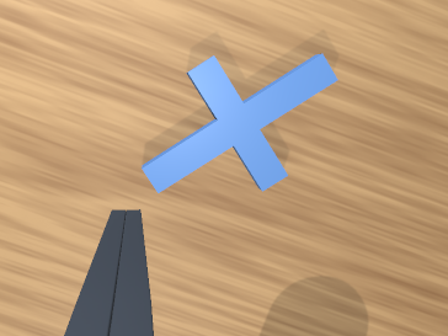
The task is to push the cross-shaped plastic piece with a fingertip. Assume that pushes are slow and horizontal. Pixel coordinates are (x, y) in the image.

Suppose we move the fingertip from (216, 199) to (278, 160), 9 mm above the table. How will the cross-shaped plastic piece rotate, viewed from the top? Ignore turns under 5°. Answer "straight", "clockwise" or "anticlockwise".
anticlockwise
